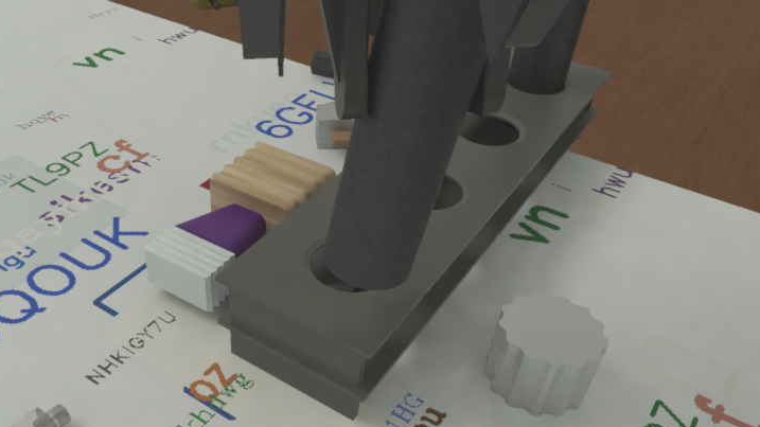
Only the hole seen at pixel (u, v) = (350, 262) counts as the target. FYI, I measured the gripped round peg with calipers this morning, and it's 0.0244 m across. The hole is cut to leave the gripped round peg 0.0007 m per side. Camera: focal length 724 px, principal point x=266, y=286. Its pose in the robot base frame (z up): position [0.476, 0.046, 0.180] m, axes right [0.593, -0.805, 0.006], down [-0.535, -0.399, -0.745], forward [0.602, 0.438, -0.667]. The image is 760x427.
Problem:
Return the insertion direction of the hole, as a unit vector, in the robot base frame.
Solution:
[0.00, 0.00, -1.00]

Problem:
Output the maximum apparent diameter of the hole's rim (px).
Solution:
82

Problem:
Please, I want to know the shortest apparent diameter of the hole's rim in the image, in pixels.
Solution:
52

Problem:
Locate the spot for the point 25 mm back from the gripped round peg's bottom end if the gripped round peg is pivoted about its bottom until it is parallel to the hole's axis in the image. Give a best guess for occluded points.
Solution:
x=376, y=182

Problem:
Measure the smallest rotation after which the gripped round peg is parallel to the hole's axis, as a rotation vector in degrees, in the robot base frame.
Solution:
[-6, -3, 0]

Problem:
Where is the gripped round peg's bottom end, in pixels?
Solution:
x=366, y=259

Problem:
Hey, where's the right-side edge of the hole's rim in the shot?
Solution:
x=391, y=267

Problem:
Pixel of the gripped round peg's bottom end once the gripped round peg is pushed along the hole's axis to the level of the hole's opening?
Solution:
x=360, y=311

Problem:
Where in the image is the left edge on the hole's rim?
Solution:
x=309, y=258

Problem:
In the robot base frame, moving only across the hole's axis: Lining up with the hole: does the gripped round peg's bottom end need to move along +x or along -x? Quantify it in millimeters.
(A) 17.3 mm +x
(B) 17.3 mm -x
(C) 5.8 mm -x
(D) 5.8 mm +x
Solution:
A

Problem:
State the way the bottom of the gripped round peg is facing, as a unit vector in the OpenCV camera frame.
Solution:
[-0.12, 0.72, 0.68]

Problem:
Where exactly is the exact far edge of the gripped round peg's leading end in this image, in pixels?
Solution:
x=369, y=232

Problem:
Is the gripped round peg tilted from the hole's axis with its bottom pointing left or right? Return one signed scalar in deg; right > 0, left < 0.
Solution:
-7

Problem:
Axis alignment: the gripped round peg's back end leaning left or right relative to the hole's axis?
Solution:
right

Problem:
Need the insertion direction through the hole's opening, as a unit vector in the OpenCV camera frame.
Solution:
[-0.01, 0.74, 0.67]

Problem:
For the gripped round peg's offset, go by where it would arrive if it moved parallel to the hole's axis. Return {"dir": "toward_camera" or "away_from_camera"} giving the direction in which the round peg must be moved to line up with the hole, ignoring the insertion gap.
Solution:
{"dir": "away_from_camera"}

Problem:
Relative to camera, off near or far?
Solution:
Near

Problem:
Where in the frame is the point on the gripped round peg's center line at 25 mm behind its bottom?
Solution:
x=388, y=185

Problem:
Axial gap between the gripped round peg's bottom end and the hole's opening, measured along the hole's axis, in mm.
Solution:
19.8 mm
